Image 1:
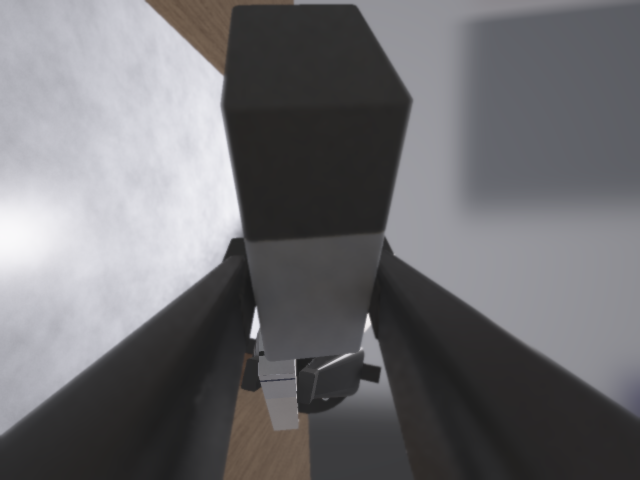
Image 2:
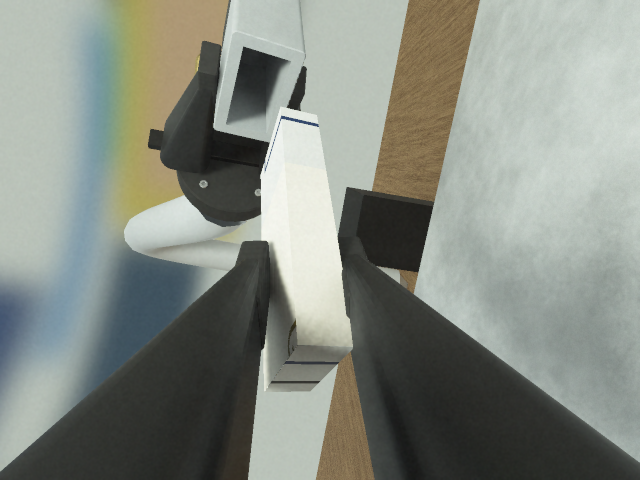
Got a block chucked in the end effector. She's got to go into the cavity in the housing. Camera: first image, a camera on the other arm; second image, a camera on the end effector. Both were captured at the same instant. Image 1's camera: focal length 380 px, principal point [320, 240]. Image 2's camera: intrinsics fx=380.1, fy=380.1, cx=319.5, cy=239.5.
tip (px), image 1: [276, 332]
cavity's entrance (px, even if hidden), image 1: [306, 291]
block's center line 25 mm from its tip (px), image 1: [279, 358]
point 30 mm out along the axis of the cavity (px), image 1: [306, 337]
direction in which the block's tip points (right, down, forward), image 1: [0.03, -0.63, -0.78]
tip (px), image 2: [286, 146]
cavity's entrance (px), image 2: [256, 95]
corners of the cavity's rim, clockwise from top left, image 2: [243, 46], [291, 61], [266, 134], [225, 124]
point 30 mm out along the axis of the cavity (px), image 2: [255, 149]
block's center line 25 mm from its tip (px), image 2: [290, 197]
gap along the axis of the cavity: 27.5 mm
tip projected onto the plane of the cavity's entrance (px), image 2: [284, 98]
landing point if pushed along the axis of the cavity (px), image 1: [271, 289]

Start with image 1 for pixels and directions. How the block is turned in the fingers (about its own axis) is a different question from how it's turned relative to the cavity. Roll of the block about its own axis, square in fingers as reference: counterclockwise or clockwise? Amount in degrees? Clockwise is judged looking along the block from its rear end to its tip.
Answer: 18.2 degrees clockwise

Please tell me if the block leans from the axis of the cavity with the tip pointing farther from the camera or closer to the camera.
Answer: closer

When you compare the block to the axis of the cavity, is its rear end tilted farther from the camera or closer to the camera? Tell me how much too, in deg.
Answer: 4.4 degrees farther

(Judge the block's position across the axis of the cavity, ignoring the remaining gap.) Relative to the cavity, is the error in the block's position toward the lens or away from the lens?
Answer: Away from the lens

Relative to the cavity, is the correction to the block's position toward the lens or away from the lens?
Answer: Toward the lens

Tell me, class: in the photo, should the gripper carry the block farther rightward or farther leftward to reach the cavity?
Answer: It should carry it farther rightward.

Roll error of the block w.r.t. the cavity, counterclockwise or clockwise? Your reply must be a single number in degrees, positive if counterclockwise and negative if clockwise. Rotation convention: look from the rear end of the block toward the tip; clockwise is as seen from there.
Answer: 1.8

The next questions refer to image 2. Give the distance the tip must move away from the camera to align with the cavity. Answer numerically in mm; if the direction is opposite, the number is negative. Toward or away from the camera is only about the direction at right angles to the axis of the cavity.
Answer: -1.2
